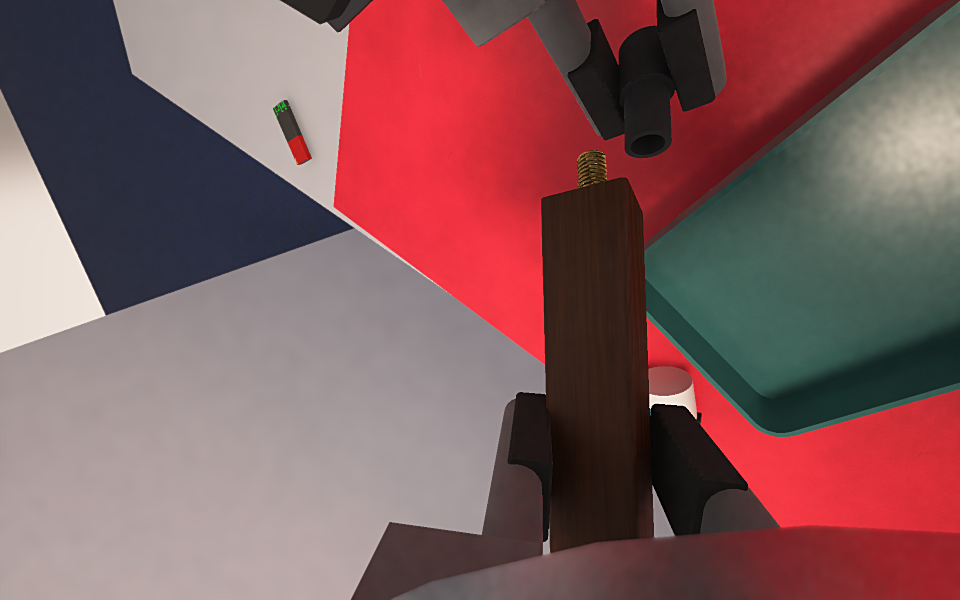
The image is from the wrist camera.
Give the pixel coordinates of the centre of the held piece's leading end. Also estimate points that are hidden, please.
(591, 157)

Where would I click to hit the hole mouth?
(647, 145)

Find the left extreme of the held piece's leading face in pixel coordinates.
(577, 160)

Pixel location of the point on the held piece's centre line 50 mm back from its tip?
(596, 332)

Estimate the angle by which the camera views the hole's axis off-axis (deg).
54.8°

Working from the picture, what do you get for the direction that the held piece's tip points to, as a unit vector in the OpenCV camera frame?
[0.05, -0.97, 0.25]

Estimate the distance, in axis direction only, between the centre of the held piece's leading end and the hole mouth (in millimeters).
2.6 mm

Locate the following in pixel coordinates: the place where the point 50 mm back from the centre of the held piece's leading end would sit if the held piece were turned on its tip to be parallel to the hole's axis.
(588, 331)

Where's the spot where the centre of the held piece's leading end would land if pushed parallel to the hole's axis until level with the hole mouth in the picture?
(591, 150)

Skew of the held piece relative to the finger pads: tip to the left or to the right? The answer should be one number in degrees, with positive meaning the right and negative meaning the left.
-2.2

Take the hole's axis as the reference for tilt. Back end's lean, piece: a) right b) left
a

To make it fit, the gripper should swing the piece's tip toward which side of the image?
Right

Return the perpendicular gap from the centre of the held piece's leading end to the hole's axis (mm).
14.8 mm
